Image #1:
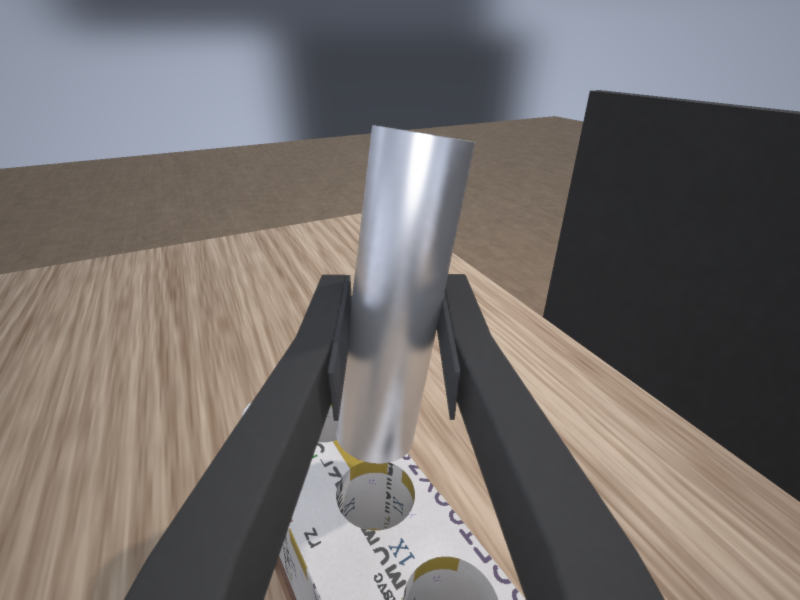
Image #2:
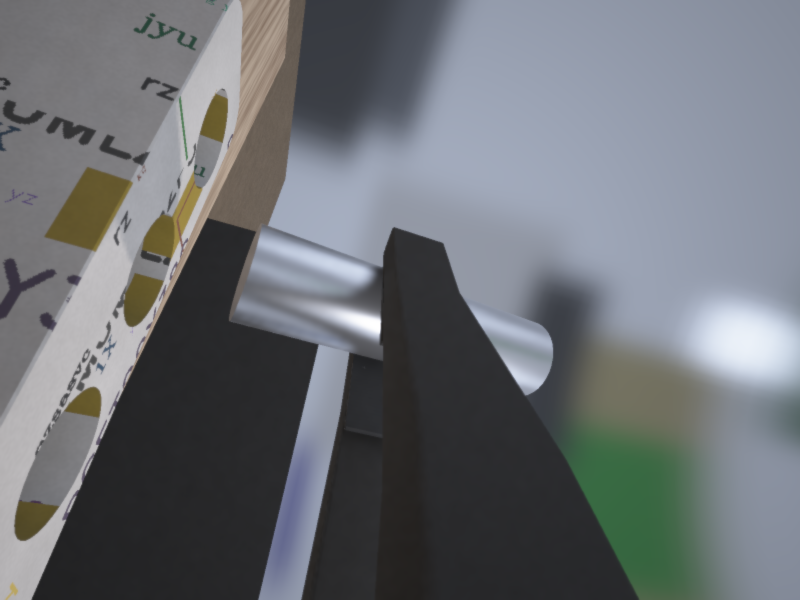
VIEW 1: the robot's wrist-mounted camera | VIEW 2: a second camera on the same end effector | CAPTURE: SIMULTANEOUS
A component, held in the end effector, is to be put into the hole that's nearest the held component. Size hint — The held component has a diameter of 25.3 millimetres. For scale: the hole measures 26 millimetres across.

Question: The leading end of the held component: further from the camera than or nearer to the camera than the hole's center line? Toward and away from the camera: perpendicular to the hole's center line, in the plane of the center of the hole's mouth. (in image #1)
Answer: Further

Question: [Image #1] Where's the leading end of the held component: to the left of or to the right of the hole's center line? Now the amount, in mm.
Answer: 1 mm left

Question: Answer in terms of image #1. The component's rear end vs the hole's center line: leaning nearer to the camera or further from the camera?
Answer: Further

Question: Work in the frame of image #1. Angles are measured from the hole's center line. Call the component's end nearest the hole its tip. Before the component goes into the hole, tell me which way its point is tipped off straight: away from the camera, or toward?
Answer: Toward

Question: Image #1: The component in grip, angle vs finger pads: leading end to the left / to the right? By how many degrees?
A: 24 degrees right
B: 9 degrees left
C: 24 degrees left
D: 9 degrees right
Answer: B

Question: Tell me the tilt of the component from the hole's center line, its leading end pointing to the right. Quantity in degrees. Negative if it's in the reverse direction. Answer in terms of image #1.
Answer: -6

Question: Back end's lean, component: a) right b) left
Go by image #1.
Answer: a
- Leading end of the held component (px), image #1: [375, 434]
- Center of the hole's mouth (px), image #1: [375, 492]
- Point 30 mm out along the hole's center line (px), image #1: [378, 427]
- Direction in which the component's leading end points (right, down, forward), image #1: [-0.15, 0.91, 0.38]
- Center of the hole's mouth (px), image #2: [151, 270]
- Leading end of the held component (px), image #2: [245, 271]
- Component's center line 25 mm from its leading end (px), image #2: [338, 300]
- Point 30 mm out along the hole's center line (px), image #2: [286, 307]
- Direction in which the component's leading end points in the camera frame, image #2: [-0.87, -0.29, -0.41]
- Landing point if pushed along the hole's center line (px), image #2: [166, 249]
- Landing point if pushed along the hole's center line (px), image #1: [373, 471]
